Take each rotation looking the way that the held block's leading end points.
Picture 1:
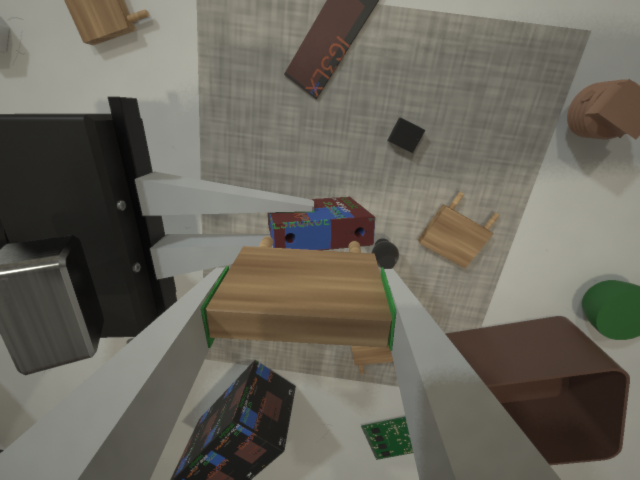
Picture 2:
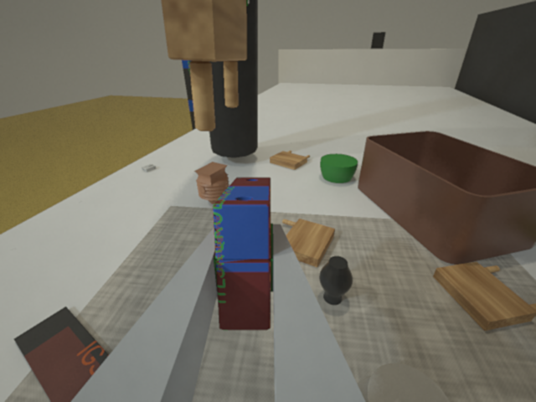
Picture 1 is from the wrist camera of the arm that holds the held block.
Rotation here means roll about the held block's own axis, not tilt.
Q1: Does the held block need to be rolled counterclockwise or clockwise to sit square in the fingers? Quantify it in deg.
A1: 3 degrees counterclockwise
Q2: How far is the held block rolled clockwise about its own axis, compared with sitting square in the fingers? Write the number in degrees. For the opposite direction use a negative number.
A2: 3
